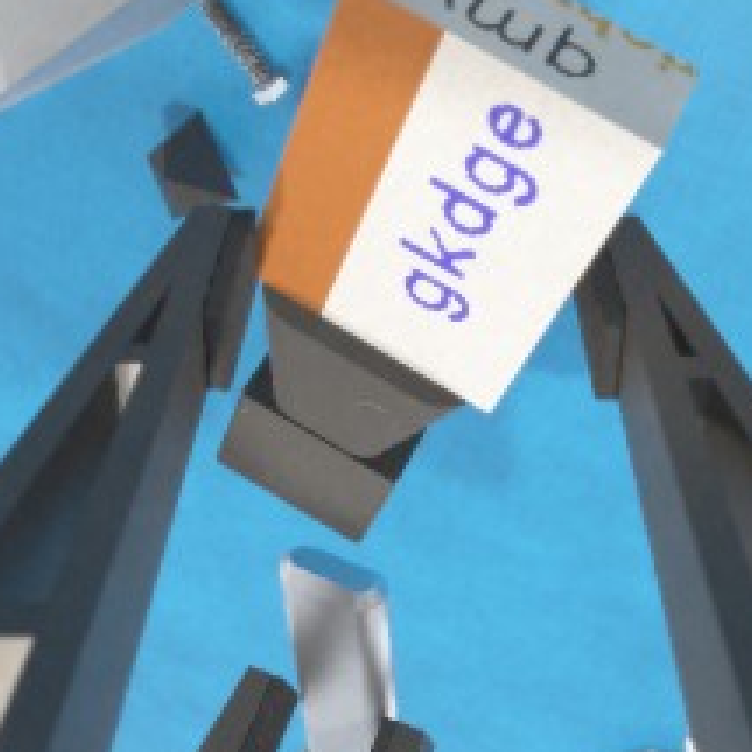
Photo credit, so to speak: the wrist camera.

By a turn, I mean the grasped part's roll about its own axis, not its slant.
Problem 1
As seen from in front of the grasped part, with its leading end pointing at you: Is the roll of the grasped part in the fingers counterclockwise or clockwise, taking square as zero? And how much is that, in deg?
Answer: 23° counterclockwise
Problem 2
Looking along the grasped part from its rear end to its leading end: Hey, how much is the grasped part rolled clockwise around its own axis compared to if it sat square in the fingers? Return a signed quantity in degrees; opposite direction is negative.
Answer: +23
